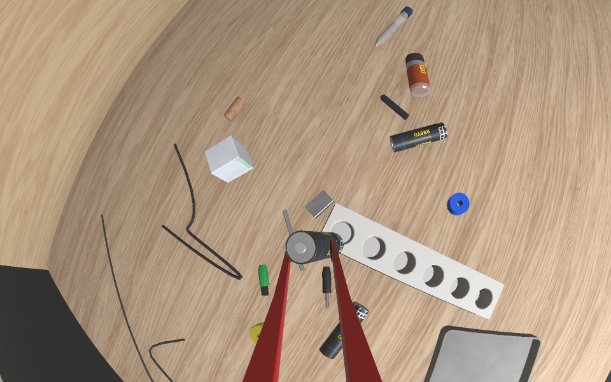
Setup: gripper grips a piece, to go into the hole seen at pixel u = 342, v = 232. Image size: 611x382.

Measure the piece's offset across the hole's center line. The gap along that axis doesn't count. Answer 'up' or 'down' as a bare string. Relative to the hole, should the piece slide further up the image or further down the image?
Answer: up

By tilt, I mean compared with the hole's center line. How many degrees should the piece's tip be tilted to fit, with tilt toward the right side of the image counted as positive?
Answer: -16°

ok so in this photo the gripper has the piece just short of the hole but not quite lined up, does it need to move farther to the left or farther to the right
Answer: farther to the right

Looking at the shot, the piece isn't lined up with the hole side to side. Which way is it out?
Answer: Left
